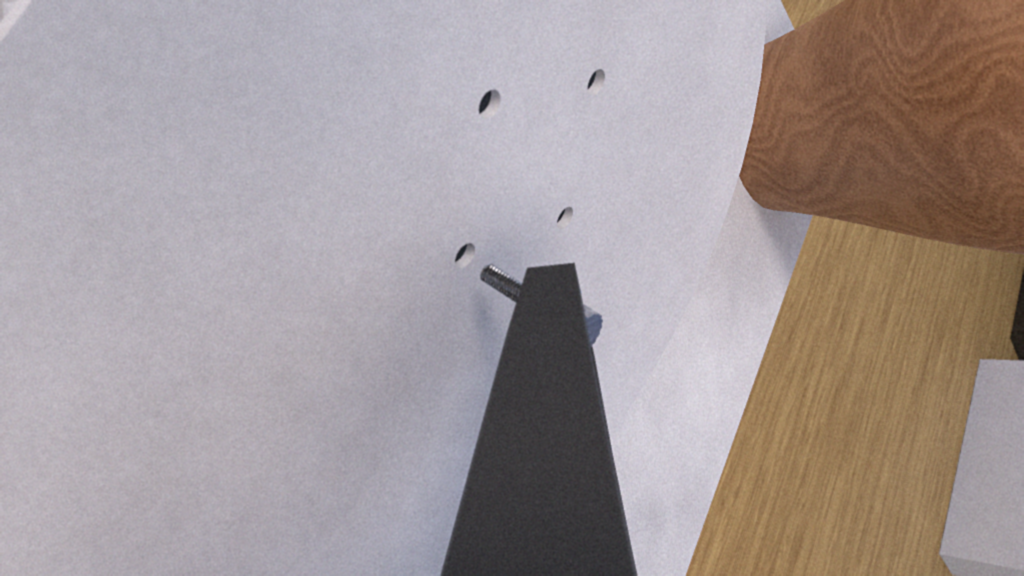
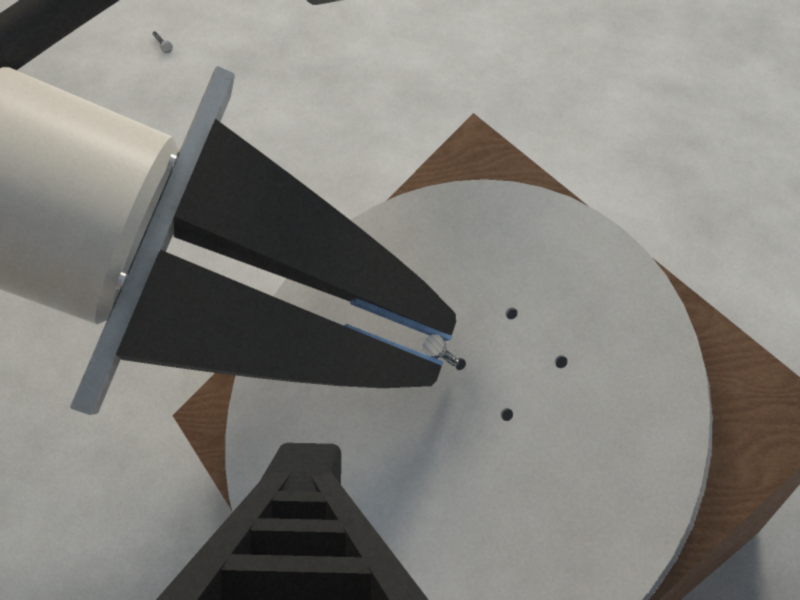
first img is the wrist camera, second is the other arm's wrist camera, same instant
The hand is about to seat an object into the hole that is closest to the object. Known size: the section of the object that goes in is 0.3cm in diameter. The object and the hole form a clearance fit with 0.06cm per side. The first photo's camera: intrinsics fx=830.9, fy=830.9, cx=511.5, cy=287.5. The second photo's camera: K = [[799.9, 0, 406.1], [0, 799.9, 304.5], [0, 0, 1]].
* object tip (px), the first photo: (486, 271)
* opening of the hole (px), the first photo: (465, 255)
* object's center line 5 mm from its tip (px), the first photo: (510, 287)
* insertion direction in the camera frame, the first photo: [-0.72, -0.47, 0.51]
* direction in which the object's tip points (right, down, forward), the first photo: [-0.72, -0.47, 0.51]
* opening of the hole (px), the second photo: (460, 364)
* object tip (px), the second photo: (454, 361)
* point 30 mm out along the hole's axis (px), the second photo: (426, 337)
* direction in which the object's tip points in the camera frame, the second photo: [0.39, 0.33, 0.86]
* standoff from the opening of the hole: 4.5 mm
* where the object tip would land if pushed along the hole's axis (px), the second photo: (459, 365)
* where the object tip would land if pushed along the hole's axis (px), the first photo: (465, 258)
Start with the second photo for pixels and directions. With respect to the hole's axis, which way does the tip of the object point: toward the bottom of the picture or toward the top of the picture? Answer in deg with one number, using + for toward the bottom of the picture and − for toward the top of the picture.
0
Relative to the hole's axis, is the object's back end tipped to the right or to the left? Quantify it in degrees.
0 degrees
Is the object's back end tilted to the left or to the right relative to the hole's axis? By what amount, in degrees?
0 degrees
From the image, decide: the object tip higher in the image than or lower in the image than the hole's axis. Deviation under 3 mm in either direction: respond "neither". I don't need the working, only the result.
neither
